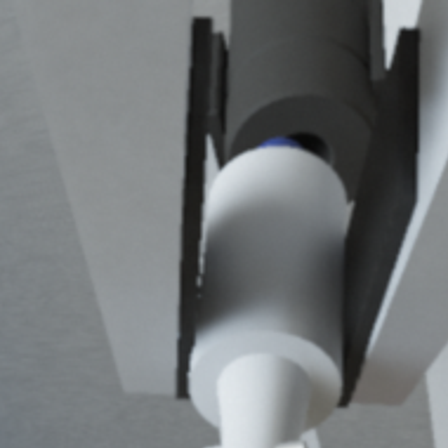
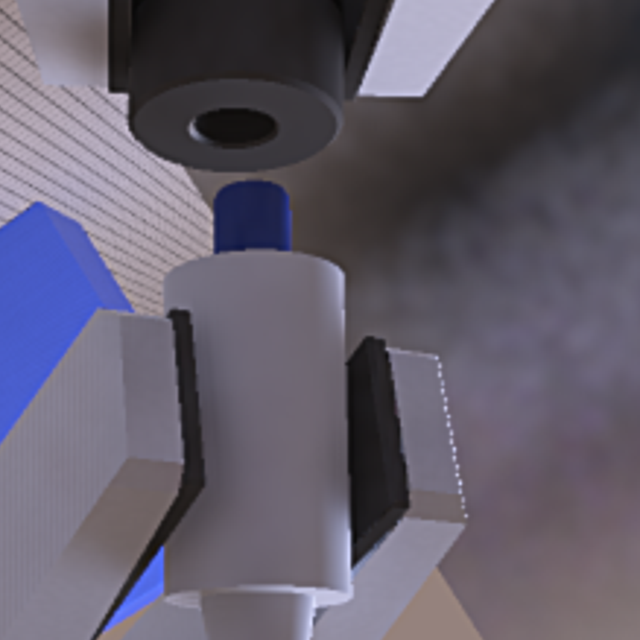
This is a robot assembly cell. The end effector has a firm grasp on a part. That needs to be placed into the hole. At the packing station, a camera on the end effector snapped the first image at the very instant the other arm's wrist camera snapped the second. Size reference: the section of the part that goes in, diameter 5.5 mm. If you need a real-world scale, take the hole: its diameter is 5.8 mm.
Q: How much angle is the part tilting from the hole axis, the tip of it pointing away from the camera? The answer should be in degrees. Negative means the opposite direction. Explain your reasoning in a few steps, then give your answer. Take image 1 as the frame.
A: If it were straight, the part would be seen about 38° from end-on
It's seen about 37° from end-on
Its rear end leans 38 - 37 = 1° closer to the camera, so its tip points farther from the camera
=> 1
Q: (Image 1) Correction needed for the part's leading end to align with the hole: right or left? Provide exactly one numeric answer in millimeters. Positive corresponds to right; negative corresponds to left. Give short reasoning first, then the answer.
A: Tip at [280, 160], hole at [301, 160]
Gap along the axis ≈ 3.4 mm
Pushed straight in, it lands at [280, 137]
Its miss has a component of 21.3 px left
Scale that way ≈ 10.3 px/mm
Offset = 21.3 / 10.3 = 2.1 mm
=> 2.1
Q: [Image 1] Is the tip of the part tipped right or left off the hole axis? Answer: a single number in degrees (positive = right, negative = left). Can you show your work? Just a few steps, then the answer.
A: Tip at [280, 160]
30 mm back along its center line: [264, 394]
If it were straight, that would be at [279, 400]
The difference has a component of 14.7 px left
At about 11.95 px/mm, that's 14.7 / 11.95 = 1.2 mm
Its rear end leans asin(1.2 / 30) = 2° that way, so its tip points right
=> 2
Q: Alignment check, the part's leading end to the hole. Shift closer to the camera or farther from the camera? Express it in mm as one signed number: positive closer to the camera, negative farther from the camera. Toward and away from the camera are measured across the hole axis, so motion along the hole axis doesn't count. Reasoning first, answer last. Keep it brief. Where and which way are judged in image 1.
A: Image 1: tip at [280, 160], hole at [301, 160]
Image 2: tip at [251, 193], hole at [234, 128]
Let g be the gap along the axis, d the offset away from image 1's camera, and s the offset to the right in image 1
s ≈ -2.1 mm
In image 1 it looks 0.0 mm out along the axis: 0.62 g + 0.79 d + 0.01 s = 0.0
In image 2 it looks 4.5 mm out along the axis: 0.9 g - 0.43 d - 0.11 s = 4.5
Solving: g = 3.5 mm, d = -2.7 mm
=> -2.7
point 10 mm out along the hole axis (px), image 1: [302, 231]
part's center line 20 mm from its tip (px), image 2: [255, 465]
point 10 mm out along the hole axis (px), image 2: [231, 262]
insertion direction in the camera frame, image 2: [0.04, -0.98, 0.21]
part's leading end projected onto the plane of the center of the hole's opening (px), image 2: [252, 149]
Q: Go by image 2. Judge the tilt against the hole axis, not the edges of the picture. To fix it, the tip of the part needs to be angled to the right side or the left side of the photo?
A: It needs to be angled to the right side.
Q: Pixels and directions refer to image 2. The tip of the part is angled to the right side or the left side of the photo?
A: It is angled to the left side.
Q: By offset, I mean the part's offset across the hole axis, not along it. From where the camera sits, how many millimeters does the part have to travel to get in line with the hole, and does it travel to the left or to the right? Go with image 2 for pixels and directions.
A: 1.3 mm, to the left
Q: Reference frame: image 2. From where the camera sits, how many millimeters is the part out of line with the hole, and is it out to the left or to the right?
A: 1.3 mm, to the right
